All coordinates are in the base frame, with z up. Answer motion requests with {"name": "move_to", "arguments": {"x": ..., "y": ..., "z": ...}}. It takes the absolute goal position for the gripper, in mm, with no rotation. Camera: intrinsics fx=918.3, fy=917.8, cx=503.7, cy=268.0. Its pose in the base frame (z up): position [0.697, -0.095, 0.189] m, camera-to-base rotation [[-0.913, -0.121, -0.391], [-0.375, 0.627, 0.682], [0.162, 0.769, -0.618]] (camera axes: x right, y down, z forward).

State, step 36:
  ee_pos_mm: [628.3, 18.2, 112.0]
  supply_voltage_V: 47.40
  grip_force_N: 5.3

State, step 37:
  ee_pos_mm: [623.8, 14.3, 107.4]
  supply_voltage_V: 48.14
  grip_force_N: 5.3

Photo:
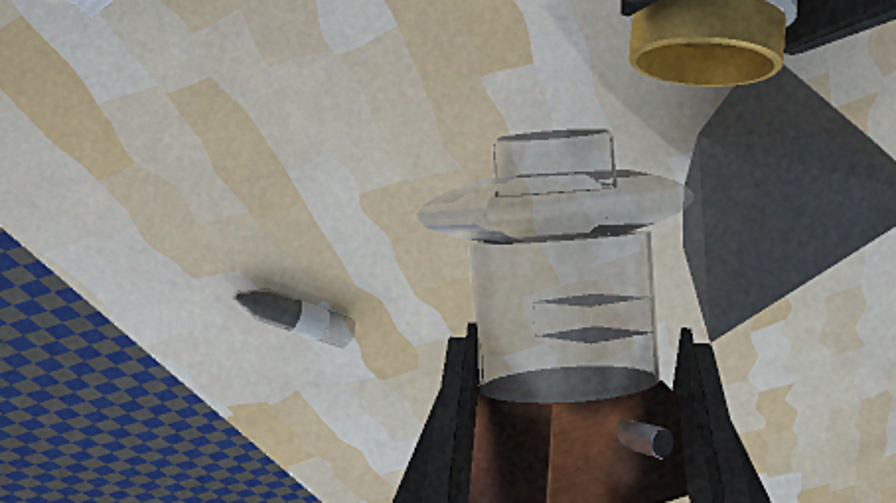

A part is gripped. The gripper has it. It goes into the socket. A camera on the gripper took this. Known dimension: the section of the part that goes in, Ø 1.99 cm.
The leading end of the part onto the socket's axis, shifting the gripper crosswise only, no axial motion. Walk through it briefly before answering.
Now at [623.8, 14.3, 107.4]
Move by [-19.7, -10.0, 7.7]
x: 623.8 - 19.7 = 604.1
y: 14.3 - 10.0 = 4.3
z: 107.4 + 7.7 = 115.1
Final answer: {"name": "move_to", "arguments": {"x": 604.1, "y": 4.3, "z": 115.1}}

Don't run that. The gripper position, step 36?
[628.3, 18.2, 112.0]

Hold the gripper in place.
{"name": "move_to", "arguments": {"x": 623.8, "y": 14.3, "z": 107.4}}
